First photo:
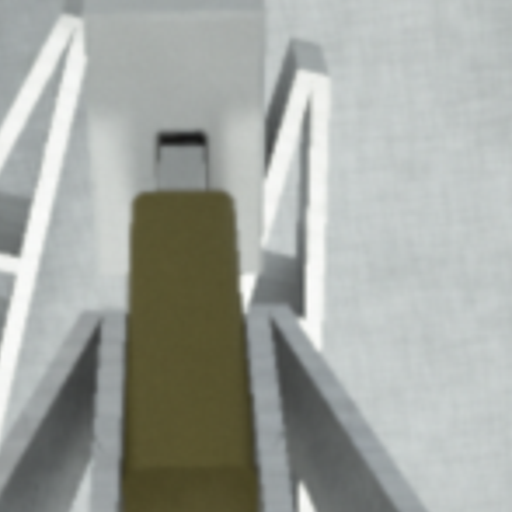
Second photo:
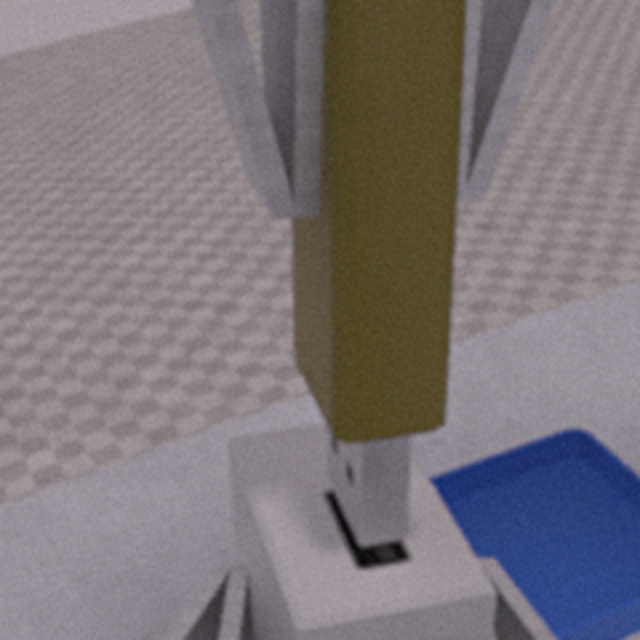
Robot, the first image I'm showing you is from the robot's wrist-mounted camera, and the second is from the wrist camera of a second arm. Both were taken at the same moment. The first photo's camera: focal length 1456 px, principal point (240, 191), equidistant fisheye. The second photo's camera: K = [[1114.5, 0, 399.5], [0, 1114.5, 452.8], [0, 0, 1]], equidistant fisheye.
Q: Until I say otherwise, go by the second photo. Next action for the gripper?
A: It's lined up and straight, so push it straight in.

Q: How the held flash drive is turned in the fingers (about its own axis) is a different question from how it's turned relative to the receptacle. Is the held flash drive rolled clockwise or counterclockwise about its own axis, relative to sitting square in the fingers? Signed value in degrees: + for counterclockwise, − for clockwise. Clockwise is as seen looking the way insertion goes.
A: 0.0

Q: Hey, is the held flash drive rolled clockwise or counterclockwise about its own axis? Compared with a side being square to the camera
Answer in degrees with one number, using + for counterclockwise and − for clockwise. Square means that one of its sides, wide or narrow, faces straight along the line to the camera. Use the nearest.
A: 16.9
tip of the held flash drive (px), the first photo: (182, 195)
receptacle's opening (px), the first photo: (182, 185)
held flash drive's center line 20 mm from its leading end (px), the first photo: (185, 306)
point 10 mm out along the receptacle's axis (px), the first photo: (183, 235)
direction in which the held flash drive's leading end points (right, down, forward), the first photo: [-0.05, -0.50, 0.86]
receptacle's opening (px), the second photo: (365, 525)
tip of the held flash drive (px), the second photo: (365, 506)
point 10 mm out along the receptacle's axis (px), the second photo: (366, 435)
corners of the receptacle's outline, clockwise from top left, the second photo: (323, 492), (371, 485), (410, 560), (359, 569)
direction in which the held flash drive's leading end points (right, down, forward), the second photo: [-0.02, 0.84, 0.55]
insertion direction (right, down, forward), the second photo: [-0.02, 0.84, 0.55]
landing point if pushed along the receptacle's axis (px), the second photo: (365, 525)
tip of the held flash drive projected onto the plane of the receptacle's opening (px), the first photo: (182, 185)
